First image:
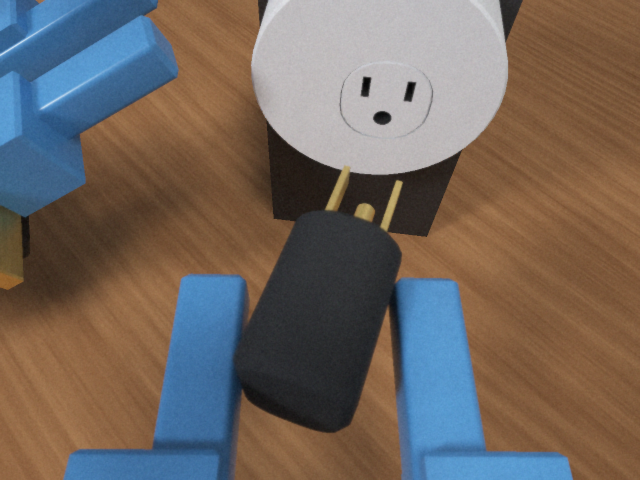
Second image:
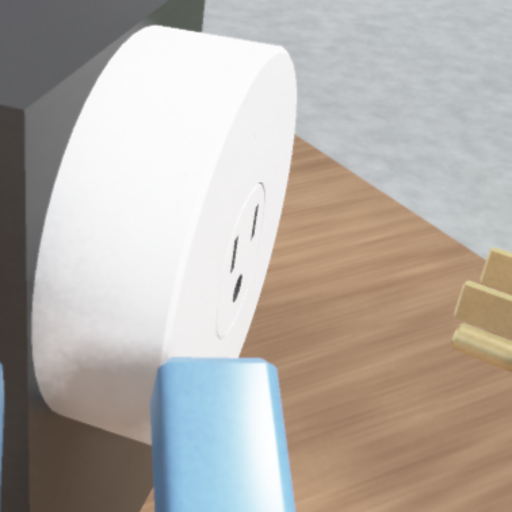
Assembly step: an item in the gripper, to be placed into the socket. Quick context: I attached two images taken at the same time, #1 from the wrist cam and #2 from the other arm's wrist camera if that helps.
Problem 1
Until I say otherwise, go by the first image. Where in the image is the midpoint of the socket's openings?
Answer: (385, 103)
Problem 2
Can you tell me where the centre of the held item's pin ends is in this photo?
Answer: (369, 194)
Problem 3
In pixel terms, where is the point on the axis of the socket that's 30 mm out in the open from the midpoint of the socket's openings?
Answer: (380, 180)
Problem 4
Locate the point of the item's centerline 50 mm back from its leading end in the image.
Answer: (297, 383)
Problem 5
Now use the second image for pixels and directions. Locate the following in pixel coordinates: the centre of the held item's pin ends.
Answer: (464, 306)
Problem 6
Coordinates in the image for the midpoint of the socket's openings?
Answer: (241, 261)
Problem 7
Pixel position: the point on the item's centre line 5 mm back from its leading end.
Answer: (495, 318)
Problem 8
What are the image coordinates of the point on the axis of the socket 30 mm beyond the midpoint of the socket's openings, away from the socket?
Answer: (409, 304)
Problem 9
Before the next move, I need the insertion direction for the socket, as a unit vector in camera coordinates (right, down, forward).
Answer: [-0.90, -0.26, 0.34]
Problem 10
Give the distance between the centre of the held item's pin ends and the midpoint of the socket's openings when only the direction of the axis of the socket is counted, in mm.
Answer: 38 mm
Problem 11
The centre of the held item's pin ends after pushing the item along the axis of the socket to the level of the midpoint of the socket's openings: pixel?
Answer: (239, 250)
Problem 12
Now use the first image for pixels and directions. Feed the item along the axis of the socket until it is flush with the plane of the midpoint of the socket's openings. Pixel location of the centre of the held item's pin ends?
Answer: (377, 91)
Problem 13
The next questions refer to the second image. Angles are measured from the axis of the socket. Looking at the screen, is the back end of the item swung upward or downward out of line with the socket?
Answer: downward
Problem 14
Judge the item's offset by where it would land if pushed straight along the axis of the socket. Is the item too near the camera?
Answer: Yes
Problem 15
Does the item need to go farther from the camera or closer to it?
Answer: Farther from the camera, by 5 mm.
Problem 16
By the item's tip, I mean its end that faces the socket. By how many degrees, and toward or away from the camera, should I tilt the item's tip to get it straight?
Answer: 10.9 degrees, toward the camera.
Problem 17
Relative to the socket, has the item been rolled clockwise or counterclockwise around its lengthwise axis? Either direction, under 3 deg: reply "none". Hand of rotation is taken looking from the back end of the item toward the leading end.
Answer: none
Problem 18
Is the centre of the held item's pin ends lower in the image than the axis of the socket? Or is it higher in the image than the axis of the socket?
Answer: Higher
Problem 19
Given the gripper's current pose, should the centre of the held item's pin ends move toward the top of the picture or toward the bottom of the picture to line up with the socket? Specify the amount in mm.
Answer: Down, 2 mm
